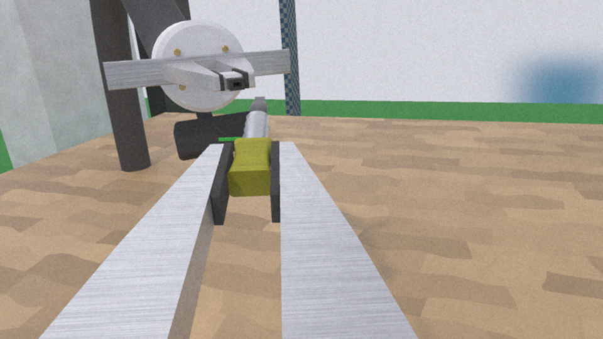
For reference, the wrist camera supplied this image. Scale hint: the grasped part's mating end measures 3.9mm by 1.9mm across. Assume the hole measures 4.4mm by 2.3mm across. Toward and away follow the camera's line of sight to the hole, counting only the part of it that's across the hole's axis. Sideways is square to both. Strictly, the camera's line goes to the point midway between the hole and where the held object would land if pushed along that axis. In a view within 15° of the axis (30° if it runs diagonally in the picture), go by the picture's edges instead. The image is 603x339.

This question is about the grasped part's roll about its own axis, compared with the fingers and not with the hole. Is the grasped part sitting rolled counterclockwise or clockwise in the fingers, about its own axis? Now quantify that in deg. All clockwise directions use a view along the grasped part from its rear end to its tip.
Unclear from this view: probably between 22° clockwise and 9° counterclockwise. I'd look again from closer, or from another side.
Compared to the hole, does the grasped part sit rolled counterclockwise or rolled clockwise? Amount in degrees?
Hard to tell from this view: somewhere between 21° clockwise and 10° counterclockwise. I'd look again from closer, or from another side.
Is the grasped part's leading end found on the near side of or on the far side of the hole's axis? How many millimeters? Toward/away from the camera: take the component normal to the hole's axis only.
2.1 mm to the near side
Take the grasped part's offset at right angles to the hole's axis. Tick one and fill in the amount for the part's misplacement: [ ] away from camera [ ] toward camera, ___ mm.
Toward camera, 2.1 mm
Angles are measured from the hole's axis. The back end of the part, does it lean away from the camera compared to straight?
No
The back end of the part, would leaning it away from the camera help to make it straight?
Yes
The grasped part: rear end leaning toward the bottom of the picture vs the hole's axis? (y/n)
yes
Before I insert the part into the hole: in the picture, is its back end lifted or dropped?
Dropped
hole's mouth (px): (237, 84)
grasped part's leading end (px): (259, 98)
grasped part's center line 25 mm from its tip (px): (257, 120)
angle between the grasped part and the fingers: 0°
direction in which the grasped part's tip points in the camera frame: [-0.05, -0.47, 0.88]
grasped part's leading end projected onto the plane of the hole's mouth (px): (232, 85)
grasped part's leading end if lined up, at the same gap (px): (265, 97)
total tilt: 21°
